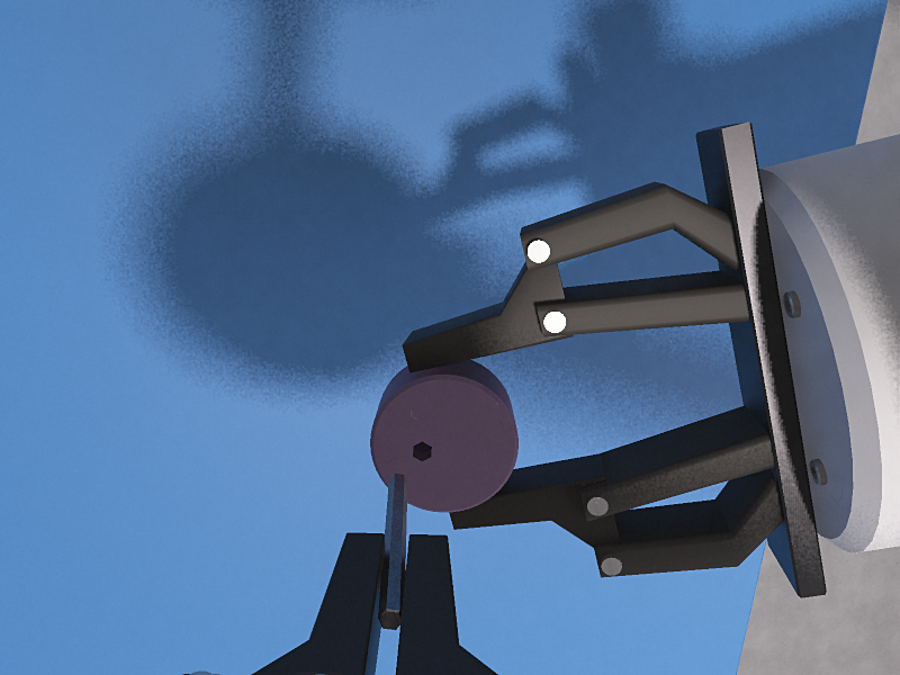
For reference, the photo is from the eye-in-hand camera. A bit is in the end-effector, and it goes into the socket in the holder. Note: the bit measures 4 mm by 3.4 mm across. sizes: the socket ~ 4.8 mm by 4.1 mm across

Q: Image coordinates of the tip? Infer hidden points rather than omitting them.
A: (398,480)
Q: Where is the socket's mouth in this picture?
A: (422,451)
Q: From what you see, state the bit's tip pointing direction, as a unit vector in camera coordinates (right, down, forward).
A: [-0.05, -0.25, 0.97]
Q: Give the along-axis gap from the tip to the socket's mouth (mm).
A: 6.6 mm
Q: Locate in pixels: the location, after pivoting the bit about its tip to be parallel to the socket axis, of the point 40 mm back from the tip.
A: (377,595)
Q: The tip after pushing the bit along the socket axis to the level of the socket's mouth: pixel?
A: (400,467)
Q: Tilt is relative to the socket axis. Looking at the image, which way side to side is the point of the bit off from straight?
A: Left
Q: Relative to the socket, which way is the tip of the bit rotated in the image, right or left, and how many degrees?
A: Left, 3.2 degrees
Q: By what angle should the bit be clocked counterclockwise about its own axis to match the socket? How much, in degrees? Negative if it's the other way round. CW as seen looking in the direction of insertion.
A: -20.6
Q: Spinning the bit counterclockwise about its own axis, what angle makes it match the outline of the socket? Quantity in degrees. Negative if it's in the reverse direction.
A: -20.6
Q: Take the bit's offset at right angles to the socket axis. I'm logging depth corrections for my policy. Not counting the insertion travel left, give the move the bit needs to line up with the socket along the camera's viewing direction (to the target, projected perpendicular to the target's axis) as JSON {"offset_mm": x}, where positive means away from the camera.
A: {"offset_mm": -4.4}
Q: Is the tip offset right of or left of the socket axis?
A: left
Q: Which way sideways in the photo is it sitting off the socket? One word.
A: left
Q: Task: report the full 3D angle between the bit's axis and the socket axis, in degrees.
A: 3.2°
